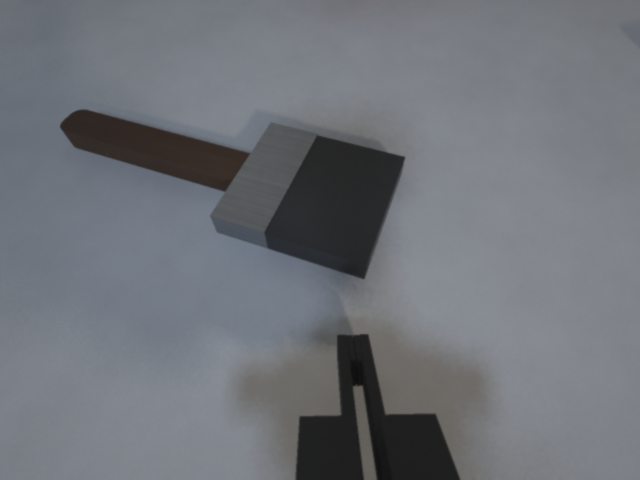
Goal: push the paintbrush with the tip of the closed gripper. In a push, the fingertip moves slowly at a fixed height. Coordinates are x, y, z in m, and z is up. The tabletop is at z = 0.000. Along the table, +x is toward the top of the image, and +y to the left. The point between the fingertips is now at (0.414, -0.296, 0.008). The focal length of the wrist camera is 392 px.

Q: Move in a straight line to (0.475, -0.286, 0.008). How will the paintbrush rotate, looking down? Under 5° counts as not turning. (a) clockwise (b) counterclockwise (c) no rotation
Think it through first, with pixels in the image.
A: The push goes from (352, 347) to (323, 211).
In the image, it goes mostly up.
The center of mass is at (255, 177).
The push's line passes right of the center of mass.
Pushing up, right of the center of mass, turns it counterclockwise.
Answer: b
